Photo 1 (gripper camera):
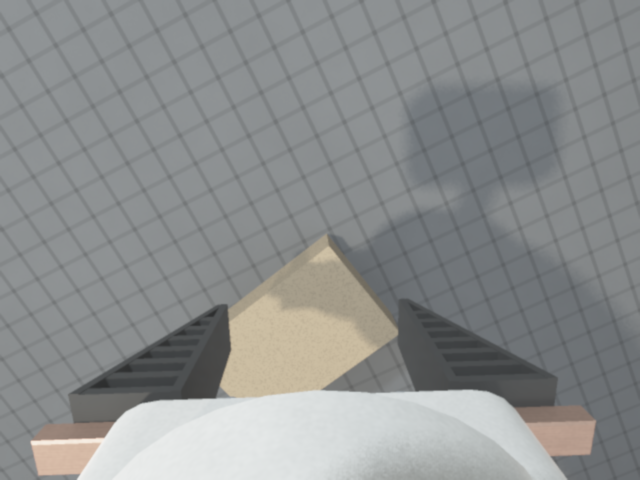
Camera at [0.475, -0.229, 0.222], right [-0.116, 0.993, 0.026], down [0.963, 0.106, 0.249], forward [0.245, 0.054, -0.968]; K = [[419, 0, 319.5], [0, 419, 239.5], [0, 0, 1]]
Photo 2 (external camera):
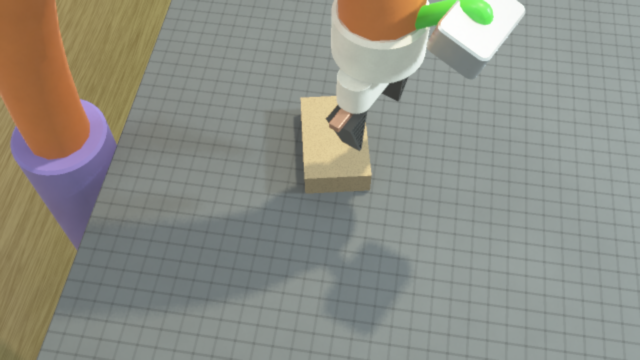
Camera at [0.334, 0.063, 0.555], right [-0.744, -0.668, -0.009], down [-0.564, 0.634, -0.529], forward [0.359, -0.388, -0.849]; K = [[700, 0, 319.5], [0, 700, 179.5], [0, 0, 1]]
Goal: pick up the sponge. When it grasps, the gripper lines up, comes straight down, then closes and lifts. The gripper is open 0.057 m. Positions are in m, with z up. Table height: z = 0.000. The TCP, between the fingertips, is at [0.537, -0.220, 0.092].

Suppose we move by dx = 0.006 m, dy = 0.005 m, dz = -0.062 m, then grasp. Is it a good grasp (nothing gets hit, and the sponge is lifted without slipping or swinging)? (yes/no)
no
